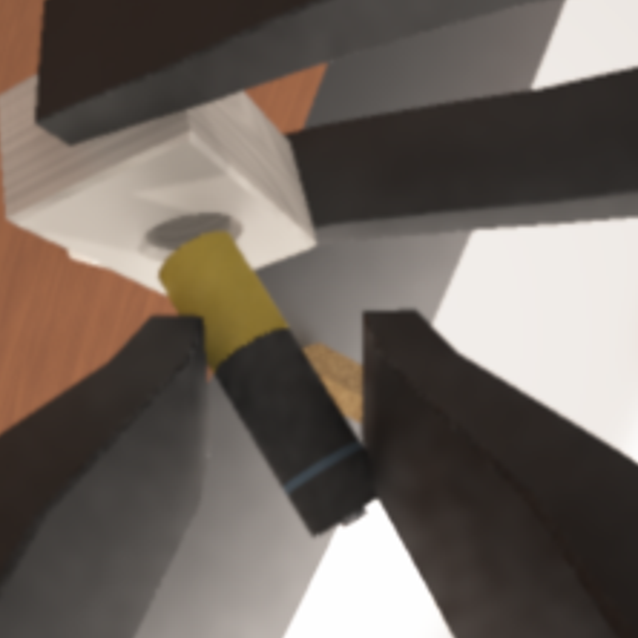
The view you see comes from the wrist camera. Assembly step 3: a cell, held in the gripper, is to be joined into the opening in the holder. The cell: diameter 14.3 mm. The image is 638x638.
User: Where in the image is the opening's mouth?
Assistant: [190, 238]

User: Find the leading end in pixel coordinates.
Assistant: [193, 256]

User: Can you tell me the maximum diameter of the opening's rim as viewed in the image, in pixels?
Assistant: 88 px

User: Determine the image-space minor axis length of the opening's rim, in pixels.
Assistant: 37 px

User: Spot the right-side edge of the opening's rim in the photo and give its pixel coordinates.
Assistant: [233, 229]

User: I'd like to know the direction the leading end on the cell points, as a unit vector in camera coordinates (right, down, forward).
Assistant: [-0.52, -0.82, 0.24]

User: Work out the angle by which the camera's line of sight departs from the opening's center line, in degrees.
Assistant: 65.3°

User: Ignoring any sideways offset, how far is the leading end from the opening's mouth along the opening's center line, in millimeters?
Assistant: 3.3 mm

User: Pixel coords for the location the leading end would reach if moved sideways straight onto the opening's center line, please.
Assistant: [194, 256]

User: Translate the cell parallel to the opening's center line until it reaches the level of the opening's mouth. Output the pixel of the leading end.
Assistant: [190, 238]

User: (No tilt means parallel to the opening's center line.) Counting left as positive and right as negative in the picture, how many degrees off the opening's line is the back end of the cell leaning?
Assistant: -17.7°
